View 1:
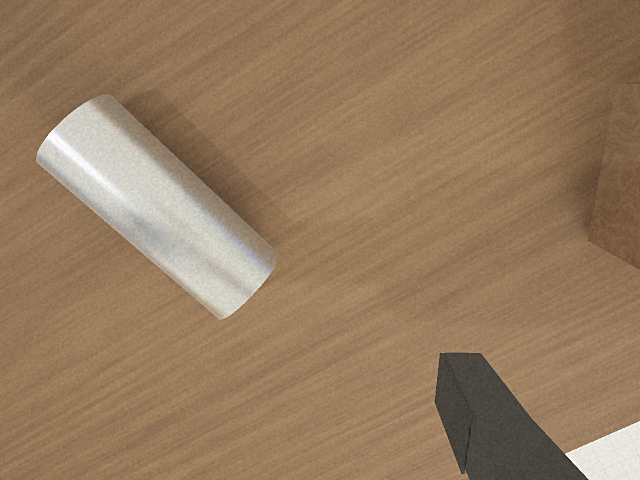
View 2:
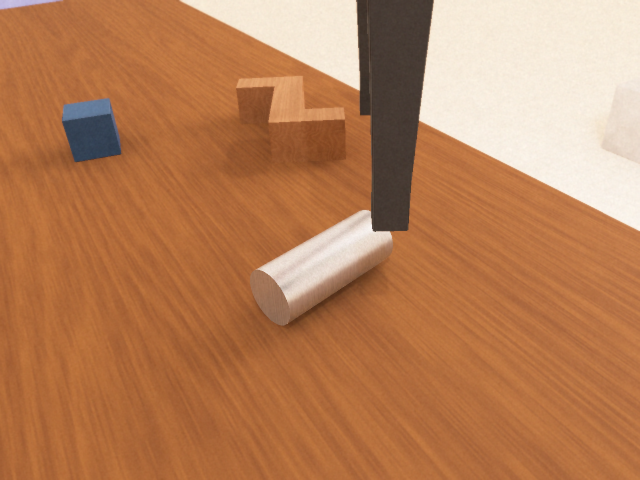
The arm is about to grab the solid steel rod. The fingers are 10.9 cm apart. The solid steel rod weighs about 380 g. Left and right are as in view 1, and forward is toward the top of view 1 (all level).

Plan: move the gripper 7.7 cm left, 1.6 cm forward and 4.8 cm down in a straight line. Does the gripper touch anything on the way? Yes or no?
Yes
